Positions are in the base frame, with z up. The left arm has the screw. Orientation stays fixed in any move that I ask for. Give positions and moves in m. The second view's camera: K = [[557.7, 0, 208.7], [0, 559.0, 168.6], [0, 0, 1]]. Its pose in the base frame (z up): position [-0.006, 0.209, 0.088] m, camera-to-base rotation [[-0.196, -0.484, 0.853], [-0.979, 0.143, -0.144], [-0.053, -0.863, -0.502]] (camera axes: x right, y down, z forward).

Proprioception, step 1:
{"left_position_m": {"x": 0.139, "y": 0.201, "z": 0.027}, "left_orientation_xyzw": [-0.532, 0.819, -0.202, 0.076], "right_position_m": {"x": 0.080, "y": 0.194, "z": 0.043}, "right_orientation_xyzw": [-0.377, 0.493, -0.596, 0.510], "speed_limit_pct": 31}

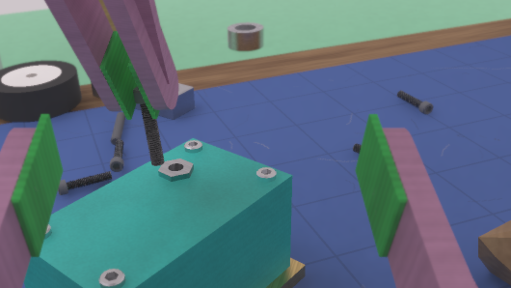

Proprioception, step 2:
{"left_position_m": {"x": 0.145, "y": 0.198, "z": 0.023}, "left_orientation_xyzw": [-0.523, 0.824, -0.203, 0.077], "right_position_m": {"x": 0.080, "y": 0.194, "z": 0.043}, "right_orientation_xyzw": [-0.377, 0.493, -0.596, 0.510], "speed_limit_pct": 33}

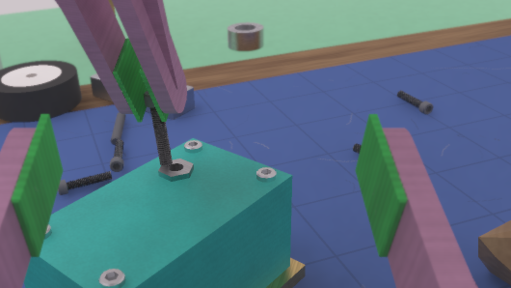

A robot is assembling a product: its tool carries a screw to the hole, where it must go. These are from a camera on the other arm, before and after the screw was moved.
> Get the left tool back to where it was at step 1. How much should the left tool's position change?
{"x": -0.006, "y": 0.003, "z": 0.004}
